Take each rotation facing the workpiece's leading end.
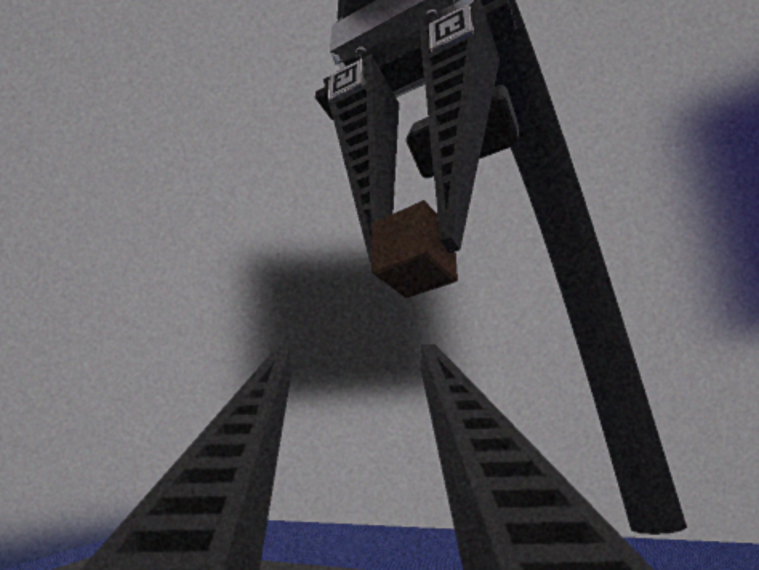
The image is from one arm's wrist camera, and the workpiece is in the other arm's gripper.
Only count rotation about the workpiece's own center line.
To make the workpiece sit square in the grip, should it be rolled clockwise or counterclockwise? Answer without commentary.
Clockwise
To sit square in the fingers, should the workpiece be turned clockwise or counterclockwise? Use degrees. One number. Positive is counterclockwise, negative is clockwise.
-8
